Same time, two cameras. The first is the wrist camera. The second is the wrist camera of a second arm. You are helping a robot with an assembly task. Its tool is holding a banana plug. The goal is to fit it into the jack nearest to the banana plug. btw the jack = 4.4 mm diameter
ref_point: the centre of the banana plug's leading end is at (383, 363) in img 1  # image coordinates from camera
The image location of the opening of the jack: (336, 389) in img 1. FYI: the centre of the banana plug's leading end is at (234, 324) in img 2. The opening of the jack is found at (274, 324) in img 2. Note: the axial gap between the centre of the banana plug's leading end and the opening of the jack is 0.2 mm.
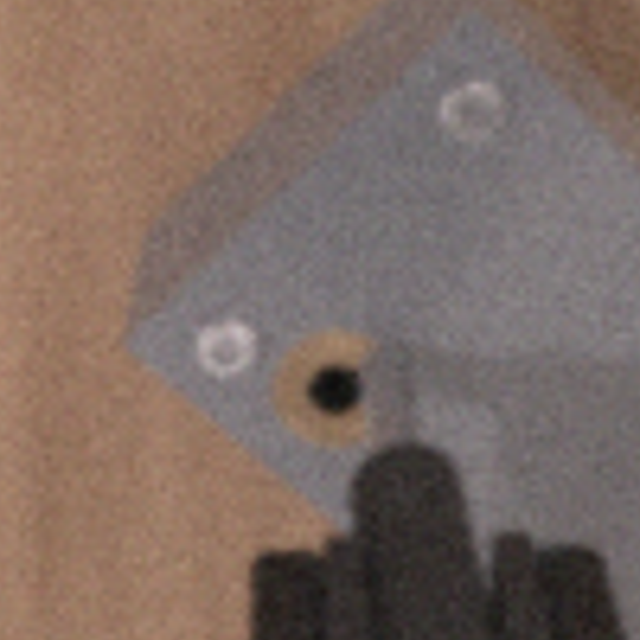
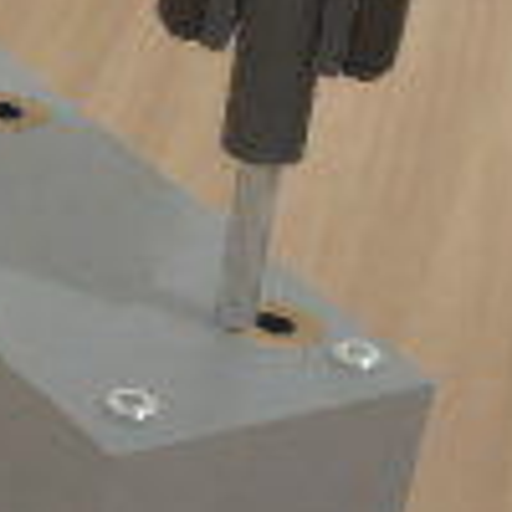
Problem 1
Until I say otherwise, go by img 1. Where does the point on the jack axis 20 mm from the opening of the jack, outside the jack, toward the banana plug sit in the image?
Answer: (343, 539)
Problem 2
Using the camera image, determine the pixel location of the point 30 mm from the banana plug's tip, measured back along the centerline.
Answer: (425, 602)
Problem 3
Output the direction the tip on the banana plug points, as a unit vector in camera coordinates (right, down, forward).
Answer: [-0.08, -0.26, 0.96]
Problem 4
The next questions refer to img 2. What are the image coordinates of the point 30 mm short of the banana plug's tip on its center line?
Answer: (282, 23)
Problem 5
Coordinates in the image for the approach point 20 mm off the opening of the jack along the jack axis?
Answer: (314, 131)
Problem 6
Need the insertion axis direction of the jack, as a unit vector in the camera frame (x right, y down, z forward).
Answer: [-0.18, 0.80, 0.57]
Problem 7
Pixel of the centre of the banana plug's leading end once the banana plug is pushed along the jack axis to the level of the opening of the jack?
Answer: (234, 326)
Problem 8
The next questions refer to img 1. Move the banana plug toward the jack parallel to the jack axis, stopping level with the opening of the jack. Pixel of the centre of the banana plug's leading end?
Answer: (383, 362)
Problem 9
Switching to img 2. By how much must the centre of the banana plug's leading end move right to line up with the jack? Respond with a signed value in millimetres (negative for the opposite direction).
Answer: 4
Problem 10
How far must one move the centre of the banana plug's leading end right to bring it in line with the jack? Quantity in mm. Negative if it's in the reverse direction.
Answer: 4
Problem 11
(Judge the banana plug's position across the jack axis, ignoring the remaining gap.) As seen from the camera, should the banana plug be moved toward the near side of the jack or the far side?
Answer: far
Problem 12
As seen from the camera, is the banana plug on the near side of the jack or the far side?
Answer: near
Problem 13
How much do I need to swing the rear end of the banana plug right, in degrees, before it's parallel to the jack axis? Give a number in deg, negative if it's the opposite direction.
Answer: 2
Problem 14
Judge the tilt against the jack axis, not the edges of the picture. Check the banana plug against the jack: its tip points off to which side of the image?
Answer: Right
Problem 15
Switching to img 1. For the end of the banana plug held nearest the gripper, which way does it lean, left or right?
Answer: right
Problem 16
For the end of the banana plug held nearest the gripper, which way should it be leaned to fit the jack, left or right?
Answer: left
